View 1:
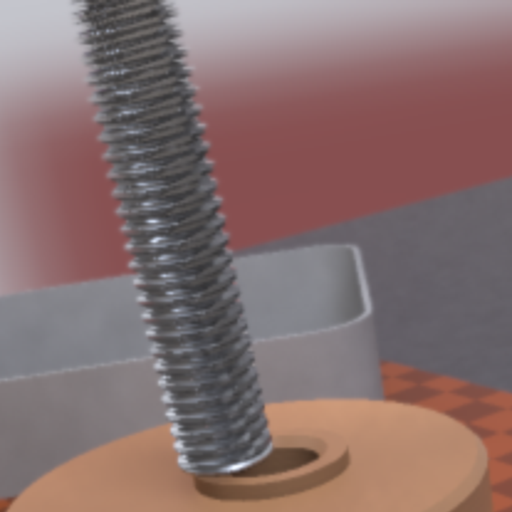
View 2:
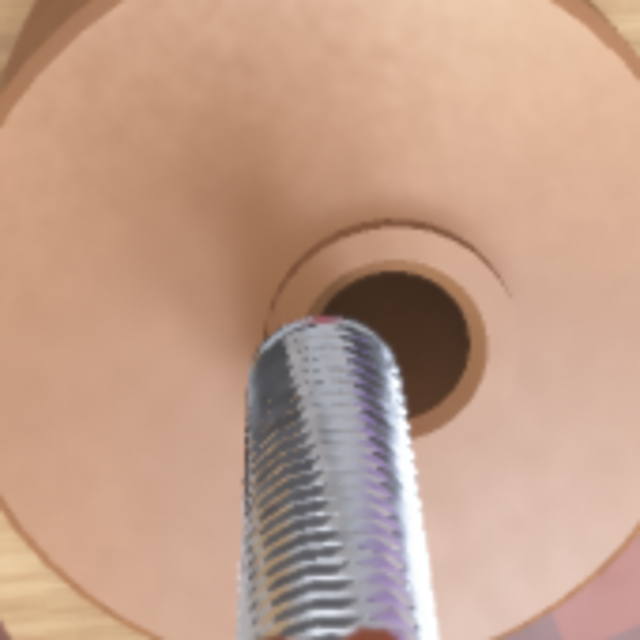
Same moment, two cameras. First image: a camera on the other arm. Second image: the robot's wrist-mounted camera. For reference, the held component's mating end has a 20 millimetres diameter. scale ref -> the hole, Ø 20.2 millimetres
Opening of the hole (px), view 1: (269, 455)
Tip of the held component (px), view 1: (226, 458)
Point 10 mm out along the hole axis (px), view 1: (261, 408)
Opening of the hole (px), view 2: (392, 353)
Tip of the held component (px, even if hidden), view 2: (324, 385)
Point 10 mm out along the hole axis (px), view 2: (399, 382)
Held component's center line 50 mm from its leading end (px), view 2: (333, 580)
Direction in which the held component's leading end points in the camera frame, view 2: [-0.04, -0.54, 0.84]
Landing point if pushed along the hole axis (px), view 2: (323, 379)
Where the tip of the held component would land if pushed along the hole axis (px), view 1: (228, 468)

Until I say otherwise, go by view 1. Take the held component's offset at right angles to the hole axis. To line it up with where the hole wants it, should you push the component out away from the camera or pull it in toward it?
Push out

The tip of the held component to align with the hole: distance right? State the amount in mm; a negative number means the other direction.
9

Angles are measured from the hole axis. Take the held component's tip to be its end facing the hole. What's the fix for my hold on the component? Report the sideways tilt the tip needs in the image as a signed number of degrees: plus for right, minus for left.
-2°

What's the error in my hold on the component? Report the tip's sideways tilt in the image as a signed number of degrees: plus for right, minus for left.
2°

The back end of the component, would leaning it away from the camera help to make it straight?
Yes
